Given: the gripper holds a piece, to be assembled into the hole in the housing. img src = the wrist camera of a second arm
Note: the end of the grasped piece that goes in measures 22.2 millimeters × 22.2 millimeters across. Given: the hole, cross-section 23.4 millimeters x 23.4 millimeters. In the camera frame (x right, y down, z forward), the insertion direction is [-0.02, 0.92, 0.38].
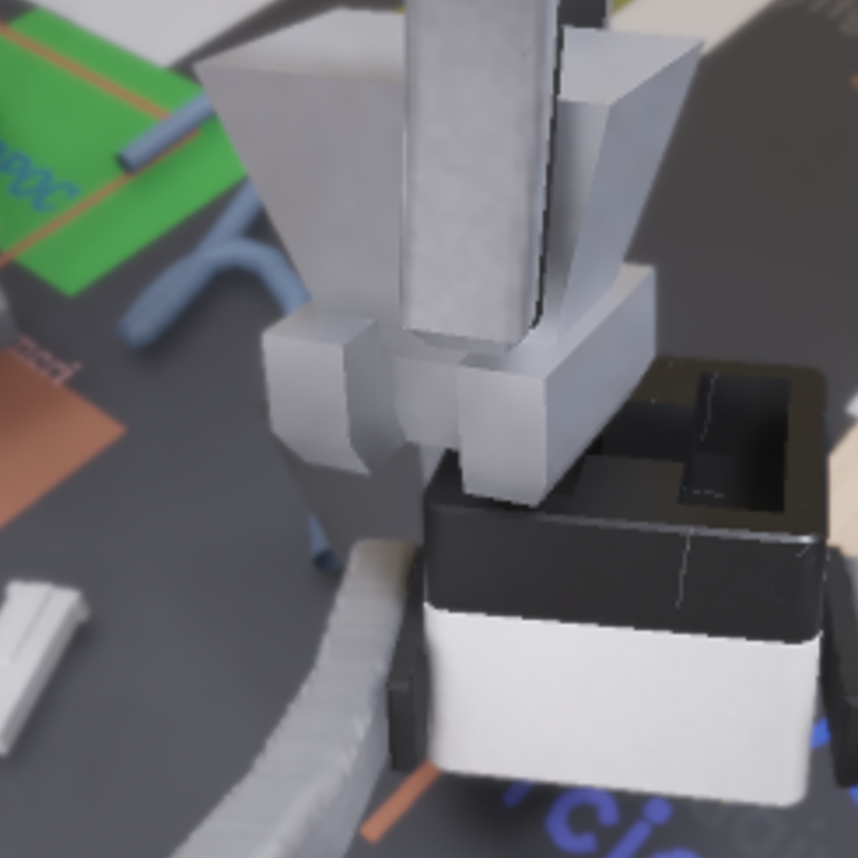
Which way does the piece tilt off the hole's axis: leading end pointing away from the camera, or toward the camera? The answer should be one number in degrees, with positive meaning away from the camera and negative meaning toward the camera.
0
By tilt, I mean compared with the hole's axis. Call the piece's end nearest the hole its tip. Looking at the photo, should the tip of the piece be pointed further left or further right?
It should be pointed further left.
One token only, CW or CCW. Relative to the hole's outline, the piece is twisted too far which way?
CW
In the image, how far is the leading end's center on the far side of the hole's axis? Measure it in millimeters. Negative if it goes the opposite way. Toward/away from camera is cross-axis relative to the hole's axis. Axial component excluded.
-3.1
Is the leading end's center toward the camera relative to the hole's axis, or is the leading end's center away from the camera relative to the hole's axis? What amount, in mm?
Toward, 3.1 mm
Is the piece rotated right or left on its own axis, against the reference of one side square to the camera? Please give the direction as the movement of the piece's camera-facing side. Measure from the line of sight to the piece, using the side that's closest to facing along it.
Left
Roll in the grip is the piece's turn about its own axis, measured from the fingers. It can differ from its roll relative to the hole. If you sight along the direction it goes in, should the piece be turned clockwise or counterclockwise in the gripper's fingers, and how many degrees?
Counterclockwise, 14 degrees
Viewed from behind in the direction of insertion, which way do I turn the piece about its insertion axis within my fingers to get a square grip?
Anticlockwise
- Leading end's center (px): (473, 427)
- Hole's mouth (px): (642, 428)
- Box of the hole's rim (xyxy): [472, 361, 789, 510]
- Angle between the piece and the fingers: 6°
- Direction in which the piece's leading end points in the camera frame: [0.01, 0.92, 0.39]
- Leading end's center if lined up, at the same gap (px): (642, 411)
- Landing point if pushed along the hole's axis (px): (474, 445)
